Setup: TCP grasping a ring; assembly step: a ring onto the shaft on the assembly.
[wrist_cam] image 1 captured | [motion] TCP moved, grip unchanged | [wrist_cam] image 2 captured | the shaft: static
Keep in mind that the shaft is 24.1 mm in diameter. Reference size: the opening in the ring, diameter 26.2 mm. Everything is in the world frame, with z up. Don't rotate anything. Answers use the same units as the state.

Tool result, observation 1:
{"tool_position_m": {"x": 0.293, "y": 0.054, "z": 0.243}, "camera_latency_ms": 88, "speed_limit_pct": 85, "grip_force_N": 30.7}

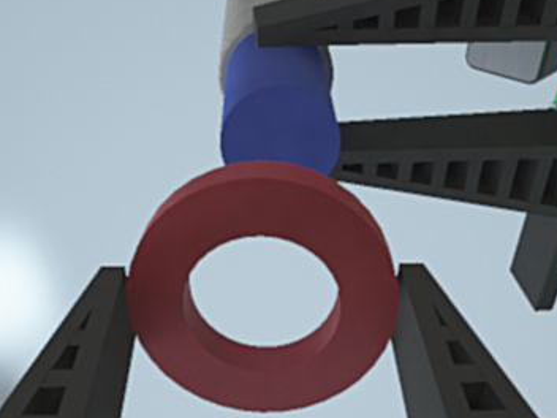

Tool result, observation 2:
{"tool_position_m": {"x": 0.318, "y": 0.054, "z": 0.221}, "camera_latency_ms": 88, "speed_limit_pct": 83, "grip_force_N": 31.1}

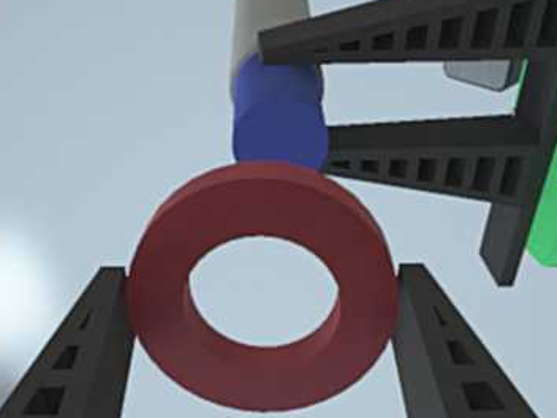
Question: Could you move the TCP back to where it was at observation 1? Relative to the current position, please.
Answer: {"x": -0.025, "y": 0.000, "z": 0.022}
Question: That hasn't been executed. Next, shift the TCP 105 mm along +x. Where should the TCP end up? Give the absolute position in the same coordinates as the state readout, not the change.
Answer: {"x": 0.423, "y": 0.054, "z": 0.221}
